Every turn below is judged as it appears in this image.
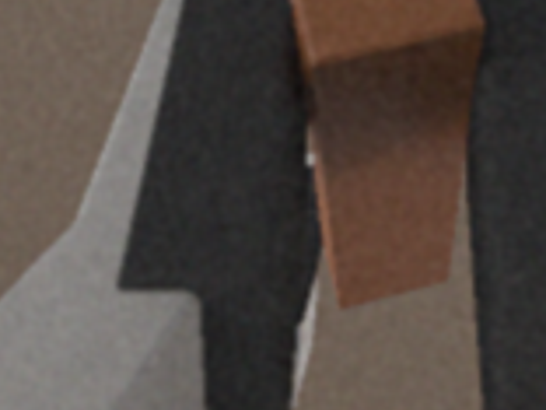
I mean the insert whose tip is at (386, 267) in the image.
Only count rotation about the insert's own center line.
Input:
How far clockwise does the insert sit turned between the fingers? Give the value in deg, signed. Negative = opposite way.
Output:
-14.6

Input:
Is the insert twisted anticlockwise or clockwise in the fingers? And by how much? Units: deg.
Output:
14.6° anticlockwise
